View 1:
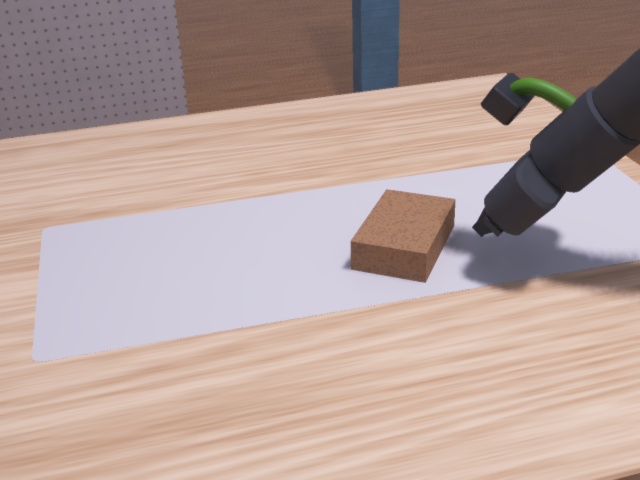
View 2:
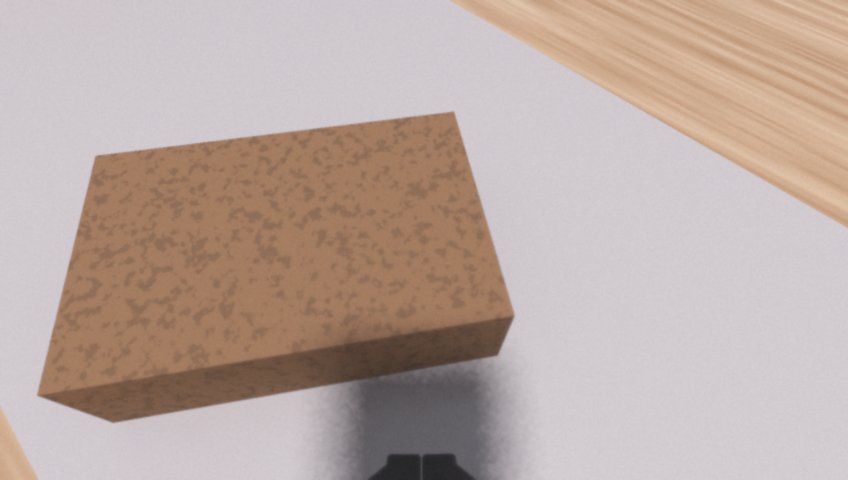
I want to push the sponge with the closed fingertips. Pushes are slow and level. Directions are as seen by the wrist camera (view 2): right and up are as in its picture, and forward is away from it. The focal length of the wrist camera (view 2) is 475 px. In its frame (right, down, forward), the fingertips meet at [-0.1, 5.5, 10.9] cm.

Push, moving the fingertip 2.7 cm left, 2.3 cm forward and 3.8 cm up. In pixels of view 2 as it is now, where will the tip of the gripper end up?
[324, 300]

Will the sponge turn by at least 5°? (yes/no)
no
